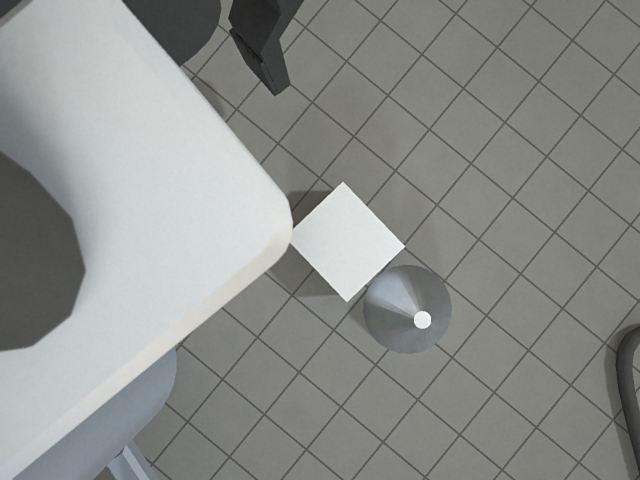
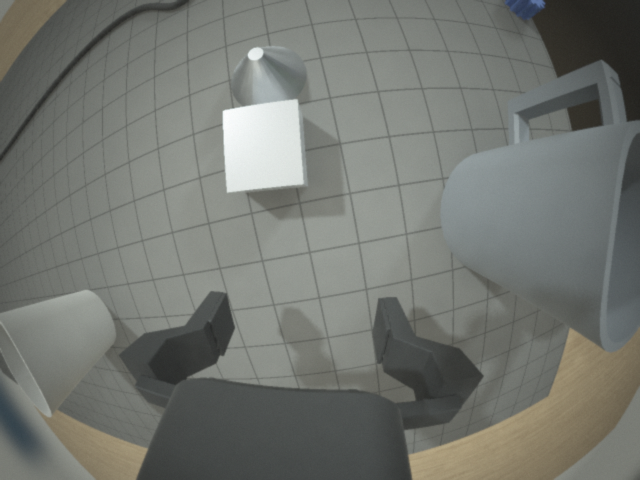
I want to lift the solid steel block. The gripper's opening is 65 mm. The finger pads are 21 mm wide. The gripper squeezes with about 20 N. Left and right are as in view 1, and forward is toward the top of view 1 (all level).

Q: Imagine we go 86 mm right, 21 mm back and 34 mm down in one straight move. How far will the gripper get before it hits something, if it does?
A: About 64 mm
